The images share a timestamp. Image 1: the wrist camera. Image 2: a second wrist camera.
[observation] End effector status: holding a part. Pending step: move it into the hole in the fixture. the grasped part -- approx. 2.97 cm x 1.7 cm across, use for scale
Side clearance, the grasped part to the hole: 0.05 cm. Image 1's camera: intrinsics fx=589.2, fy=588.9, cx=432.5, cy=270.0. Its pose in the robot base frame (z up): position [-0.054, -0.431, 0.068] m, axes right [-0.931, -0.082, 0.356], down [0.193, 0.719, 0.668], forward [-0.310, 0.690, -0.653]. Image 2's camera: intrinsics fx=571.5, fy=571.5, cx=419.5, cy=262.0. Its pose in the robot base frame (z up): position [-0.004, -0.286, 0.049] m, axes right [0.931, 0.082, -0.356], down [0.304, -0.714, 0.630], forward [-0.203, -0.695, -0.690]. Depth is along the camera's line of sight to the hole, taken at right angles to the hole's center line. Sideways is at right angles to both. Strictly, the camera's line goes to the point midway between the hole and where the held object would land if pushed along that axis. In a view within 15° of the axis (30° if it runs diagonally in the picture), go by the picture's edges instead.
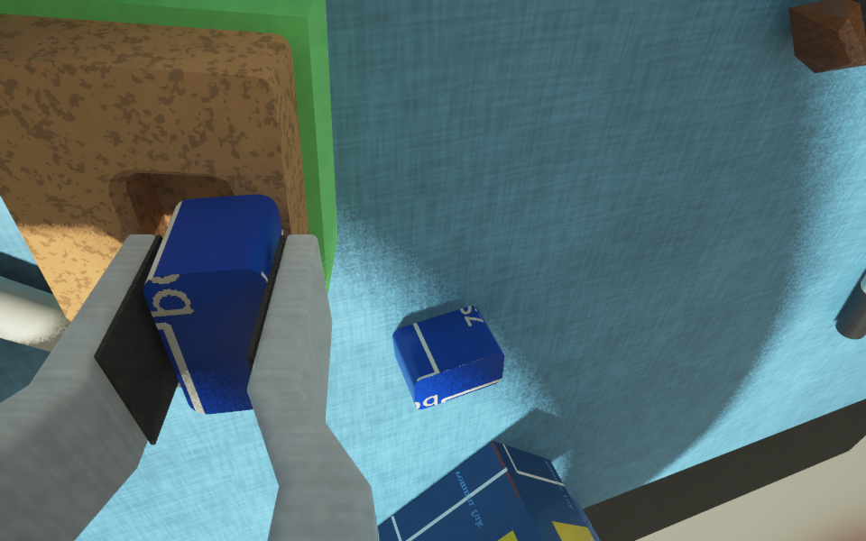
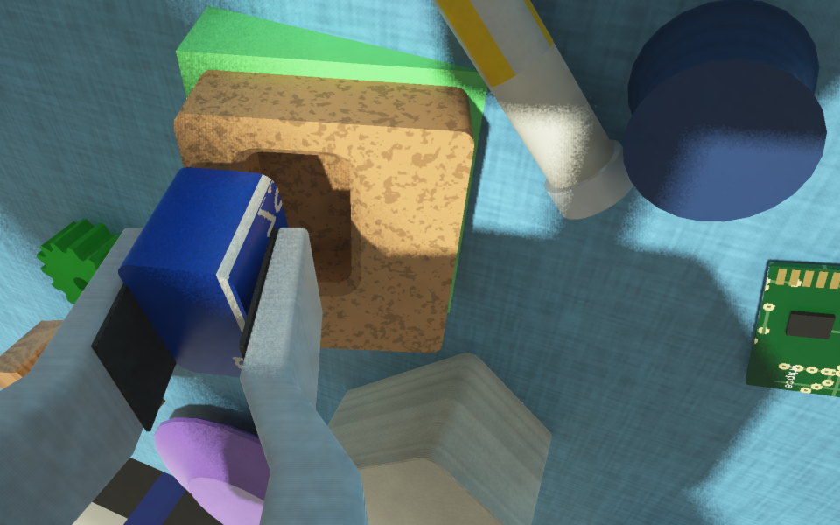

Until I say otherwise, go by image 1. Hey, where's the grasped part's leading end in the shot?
(241, 267)
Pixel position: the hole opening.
(191, 251)
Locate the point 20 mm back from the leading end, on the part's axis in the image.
(225, 346)
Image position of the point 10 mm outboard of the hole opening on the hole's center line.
(174, 291)
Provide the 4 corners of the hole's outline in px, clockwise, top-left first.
(115, 178), (228, 185), (253, 310), (161, 306)
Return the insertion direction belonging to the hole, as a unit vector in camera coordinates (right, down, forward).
[0.00, -0.69, 0.72]
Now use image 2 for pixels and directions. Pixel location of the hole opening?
(300, 231)
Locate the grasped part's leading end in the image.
(245, 233)
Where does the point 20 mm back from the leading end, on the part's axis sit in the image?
(203, 327)
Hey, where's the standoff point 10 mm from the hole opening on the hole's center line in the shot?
(291, 269)
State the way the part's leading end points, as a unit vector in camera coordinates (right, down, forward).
[0.13, -0.76, 0.64]
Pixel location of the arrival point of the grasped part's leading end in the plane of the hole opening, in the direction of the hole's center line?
(248, 224)
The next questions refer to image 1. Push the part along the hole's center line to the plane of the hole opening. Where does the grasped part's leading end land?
(244, 257)
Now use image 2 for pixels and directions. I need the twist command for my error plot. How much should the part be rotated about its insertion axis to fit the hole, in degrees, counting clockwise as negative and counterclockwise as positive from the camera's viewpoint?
-4°
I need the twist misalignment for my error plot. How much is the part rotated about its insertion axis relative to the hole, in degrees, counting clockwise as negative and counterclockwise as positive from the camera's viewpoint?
4°
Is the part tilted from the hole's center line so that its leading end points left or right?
Right
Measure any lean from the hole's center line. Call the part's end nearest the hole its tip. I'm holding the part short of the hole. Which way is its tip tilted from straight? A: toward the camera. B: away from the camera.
A
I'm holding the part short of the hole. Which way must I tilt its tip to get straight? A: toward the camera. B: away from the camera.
B
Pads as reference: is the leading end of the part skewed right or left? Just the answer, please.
Right
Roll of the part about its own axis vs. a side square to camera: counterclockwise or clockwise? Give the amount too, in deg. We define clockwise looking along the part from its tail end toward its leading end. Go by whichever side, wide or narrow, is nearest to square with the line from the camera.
Counterclockwise, 29°
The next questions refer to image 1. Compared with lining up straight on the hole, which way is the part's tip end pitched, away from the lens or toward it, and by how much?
Away from the lens, 9°
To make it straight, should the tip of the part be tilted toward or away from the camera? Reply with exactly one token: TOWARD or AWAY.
TOWARD
